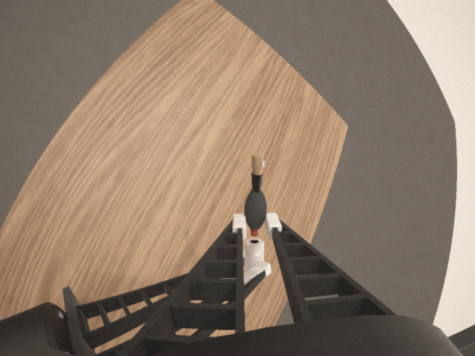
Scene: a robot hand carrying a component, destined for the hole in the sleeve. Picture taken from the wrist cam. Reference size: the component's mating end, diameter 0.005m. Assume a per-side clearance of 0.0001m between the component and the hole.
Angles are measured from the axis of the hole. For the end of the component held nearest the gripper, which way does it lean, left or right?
right

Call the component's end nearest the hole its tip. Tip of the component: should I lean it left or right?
Right.

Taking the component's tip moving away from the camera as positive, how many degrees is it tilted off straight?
6°
